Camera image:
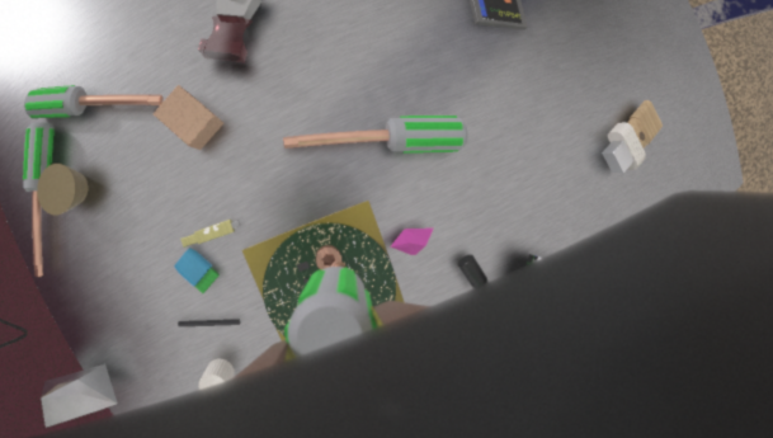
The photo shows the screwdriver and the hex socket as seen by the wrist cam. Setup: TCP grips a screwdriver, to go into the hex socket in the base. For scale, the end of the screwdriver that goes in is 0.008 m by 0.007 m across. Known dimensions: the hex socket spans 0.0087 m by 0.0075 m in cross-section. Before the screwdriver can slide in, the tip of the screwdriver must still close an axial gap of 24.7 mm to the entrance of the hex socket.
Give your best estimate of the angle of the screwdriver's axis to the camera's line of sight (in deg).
9
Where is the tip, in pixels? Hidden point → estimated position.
(340, 267)
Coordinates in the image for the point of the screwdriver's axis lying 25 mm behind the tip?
(339, 274)
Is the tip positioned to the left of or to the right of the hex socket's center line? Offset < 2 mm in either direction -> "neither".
Right
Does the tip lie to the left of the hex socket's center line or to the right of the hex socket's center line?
Right
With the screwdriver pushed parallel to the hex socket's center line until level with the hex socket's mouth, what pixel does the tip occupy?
(337, 260)
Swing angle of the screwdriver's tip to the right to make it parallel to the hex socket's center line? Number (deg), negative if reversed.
-6
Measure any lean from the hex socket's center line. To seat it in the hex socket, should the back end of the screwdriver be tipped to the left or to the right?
right
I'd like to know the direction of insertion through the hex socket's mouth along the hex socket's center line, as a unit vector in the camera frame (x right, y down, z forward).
[0.00, -0.22, 0.98]
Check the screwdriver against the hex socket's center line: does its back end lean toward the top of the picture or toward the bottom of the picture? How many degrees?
3° up
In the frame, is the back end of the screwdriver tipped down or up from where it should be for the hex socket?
up
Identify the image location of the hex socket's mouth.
(328, 260)
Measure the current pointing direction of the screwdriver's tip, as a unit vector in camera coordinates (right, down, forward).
[0.10, -0.17, 0.98]
